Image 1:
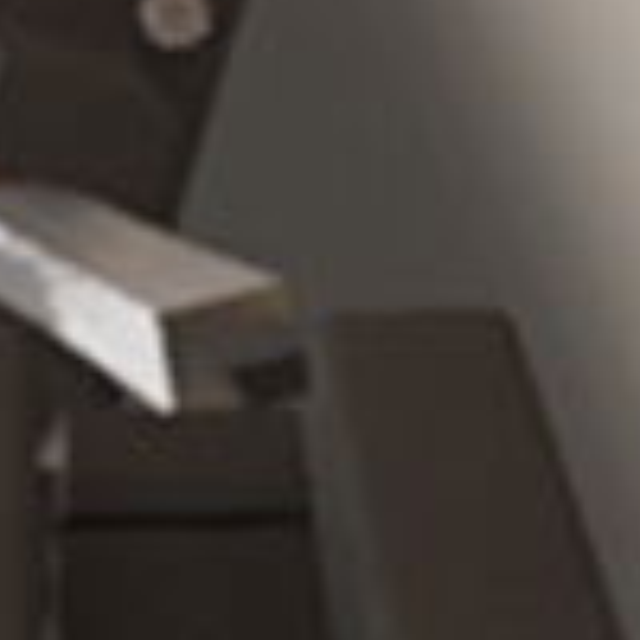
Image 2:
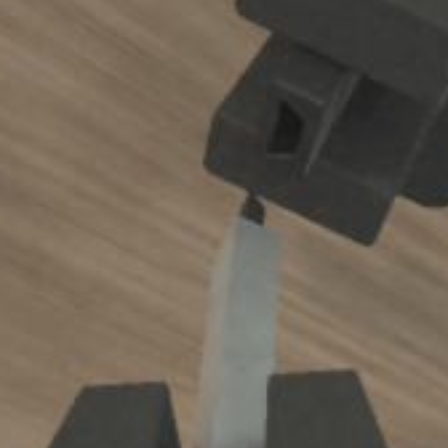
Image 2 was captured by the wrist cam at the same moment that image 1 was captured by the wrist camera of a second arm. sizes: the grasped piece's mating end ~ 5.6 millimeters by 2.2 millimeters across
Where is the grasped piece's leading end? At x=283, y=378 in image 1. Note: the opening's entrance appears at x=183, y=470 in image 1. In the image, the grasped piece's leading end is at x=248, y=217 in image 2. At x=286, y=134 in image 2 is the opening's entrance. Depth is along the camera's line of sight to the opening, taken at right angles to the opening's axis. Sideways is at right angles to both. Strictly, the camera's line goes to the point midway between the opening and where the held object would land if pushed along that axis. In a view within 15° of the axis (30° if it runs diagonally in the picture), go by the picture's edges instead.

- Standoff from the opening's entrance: 9 mm
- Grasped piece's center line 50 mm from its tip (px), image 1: x=18, y=234
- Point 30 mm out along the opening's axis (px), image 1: x=175, y=195
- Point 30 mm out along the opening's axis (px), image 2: x=176, y=316
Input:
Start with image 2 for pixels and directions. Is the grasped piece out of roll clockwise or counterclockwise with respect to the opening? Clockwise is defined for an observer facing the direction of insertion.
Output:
Clockwise
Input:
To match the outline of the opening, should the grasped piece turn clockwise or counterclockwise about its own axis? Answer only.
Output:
Counterclockwise
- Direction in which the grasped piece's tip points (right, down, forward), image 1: [0.27, 0.05, -0.96]
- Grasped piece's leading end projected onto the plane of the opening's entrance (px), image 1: x=292, y=470
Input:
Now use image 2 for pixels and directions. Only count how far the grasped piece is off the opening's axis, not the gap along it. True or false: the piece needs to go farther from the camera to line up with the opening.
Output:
False
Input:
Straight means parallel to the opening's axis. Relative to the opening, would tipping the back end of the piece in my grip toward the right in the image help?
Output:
No
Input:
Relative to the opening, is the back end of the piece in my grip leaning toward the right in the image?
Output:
Yes
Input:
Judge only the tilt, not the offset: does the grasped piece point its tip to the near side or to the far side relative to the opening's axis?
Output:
Far side
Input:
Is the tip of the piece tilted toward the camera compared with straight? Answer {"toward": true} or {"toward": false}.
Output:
{"toward": false}
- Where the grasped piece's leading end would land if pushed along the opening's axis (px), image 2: x=276, y=170
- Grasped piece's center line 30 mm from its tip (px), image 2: x=235, y=374
